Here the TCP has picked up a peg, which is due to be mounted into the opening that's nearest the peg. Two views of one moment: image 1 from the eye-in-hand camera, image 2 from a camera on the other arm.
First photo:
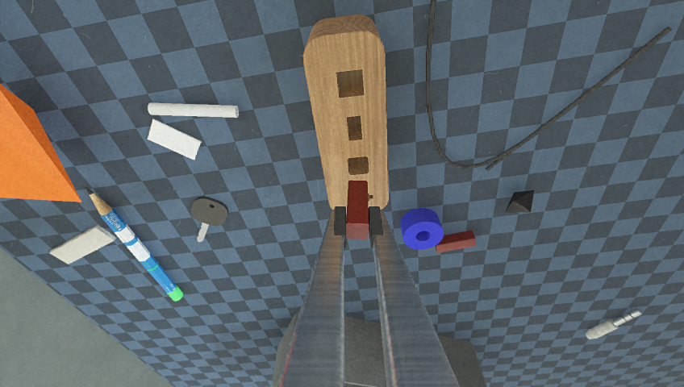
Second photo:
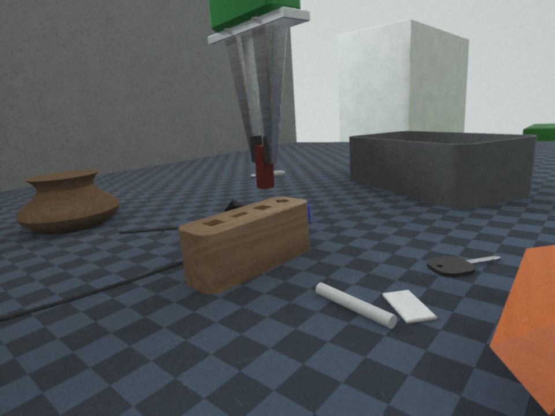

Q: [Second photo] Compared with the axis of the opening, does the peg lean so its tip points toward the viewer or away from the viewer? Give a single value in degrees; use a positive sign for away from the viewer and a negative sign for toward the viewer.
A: 2
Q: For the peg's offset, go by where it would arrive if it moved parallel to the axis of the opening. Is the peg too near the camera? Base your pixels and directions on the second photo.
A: No
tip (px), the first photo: (357, 188)
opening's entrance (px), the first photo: (358, 166)
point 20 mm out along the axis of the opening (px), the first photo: (359, 187)
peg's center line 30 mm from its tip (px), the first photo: (357, 227)
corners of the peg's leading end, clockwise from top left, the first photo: (348, 180), (367, 180), (366, 195), (348, 195)
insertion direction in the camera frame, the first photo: [0.00, -0.62, 0.78]
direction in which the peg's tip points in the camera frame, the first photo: [0.05, -0.63, 0.78]
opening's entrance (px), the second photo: (262, 207)
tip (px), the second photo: (265, 187)
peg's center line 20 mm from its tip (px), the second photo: (264, 161)
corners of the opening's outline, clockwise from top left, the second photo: (251, 208), (262, 204), (272, 206), (262, 210)
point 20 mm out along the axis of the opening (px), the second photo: (260, 182)
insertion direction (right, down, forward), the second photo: [0.07, 0.97, 0.25]
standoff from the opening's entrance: 15.3 mm
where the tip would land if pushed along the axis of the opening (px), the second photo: (267, 206)
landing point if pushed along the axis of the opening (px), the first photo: (356, 172)
